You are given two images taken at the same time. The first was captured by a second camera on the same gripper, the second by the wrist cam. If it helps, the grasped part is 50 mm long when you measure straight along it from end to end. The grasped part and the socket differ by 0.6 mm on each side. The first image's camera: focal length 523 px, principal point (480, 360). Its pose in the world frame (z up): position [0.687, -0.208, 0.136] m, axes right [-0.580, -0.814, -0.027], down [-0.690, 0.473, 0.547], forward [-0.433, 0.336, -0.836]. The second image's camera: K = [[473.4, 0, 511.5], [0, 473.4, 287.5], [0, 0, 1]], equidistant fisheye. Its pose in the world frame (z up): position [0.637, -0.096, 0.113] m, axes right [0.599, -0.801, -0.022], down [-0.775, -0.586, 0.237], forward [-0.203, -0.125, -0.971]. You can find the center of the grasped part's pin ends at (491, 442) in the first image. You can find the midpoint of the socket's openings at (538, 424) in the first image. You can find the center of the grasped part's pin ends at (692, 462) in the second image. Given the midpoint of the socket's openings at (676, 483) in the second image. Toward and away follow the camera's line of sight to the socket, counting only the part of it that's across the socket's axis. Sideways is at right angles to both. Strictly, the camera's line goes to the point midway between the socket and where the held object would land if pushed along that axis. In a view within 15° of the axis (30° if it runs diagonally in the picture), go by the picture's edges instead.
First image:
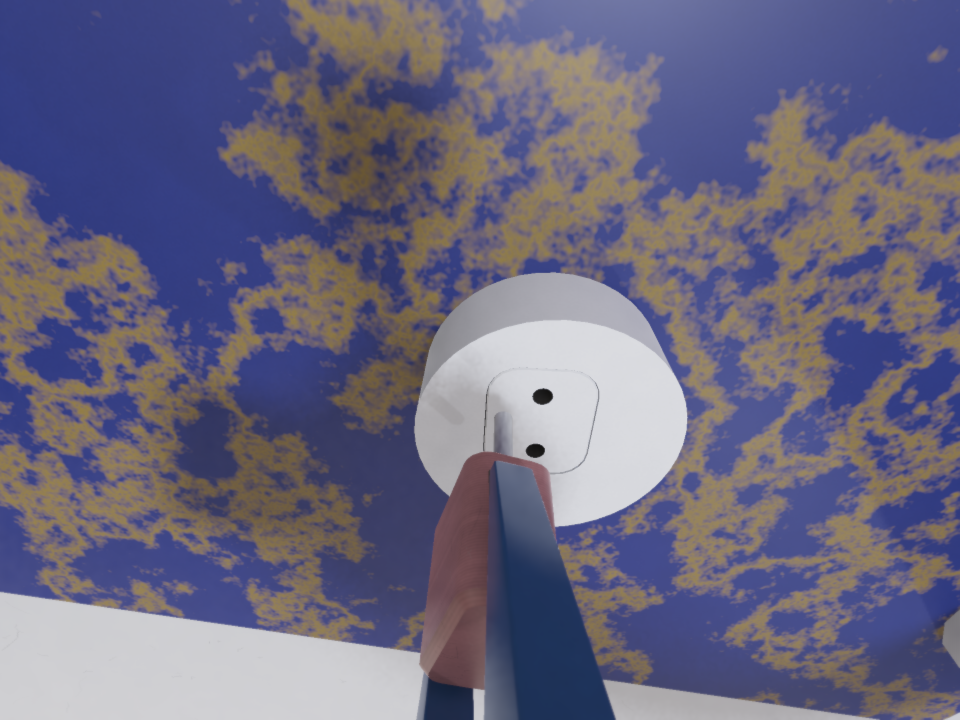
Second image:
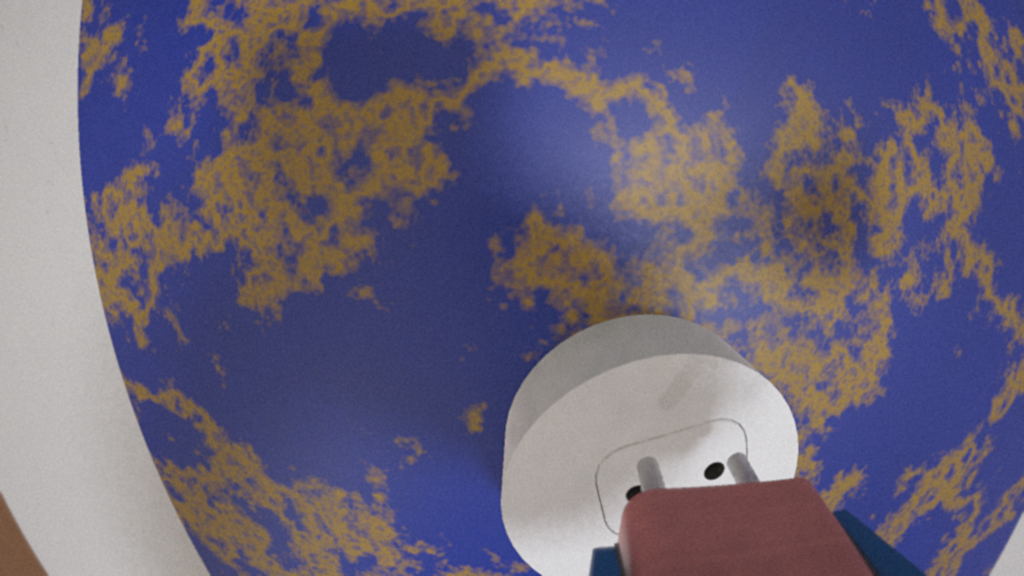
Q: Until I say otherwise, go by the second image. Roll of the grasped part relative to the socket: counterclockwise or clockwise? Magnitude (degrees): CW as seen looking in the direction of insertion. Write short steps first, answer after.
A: Across its leading end, its midline runs from (636, 464) to (744, 459)
Matched to the socket, that would run from (636, 475) to (746, 447)
So it's rolled about 15° clockwise
Answer: 15 degrees clockwise
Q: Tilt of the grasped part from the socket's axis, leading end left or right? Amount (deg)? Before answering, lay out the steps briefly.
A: Leading end at (692, 462)
20 mm back along its center line: (719, 528)
If it were straight, that would be at (726, 526)
The difference has a component of 7.8 px left
At about 6.01 px/mm, that's 7.8 / 6.01 = 1.3 mm
Its tail end leans asin(1.3 / 20) = 4° that way, so its leading end points right
Answer: 4 degrees right
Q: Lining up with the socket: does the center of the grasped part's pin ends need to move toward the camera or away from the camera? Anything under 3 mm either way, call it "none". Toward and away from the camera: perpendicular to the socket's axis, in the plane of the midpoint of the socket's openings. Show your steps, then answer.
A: The second image: leading end at (692, 462), socket at (676, 483)
The first image: leading end at (491, 442), socket at (538, 424)
Let g be the gap along the axis, d the offset away from the second image's camera, and s the offset to the right in the second image
s ≈ 5.1 mm
In the second image it looks -2.4 mm out along the axis: 0.66 g + 0.75 d - 0.03 s = -2.4
In the first image it looks -12.4 mm across the axis (right is positive): 1.0 d - 0.08 s = -12.4
Solving: g = 10.2 mm, d = -12.0 mm
Answer: Away
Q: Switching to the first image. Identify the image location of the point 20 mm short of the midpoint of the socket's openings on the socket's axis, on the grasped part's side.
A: (544, 479)
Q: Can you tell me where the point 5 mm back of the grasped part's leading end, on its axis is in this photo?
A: (490, 457)
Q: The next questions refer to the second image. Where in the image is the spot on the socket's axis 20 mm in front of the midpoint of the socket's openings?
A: (702, 540)
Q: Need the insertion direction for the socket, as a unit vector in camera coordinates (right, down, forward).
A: [0.02, -0.24, 0.97]
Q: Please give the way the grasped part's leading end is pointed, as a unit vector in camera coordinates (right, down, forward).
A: [0.09, -0.25, 0.96]
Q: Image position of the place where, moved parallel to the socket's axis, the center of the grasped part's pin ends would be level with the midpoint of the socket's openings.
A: (678, 436)
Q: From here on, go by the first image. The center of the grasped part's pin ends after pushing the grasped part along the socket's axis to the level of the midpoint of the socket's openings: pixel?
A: (491, 417)
